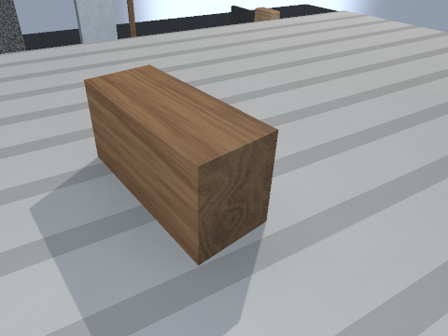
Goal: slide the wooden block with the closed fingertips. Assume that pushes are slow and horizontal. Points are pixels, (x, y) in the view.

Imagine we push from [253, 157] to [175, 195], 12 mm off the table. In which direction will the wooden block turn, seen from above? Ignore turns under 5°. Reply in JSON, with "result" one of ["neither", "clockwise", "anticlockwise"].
{"result": "clockwise"}

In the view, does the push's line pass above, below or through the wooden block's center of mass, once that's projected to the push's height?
Below it

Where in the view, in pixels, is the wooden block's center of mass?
[169, 146]

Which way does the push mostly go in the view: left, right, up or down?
left
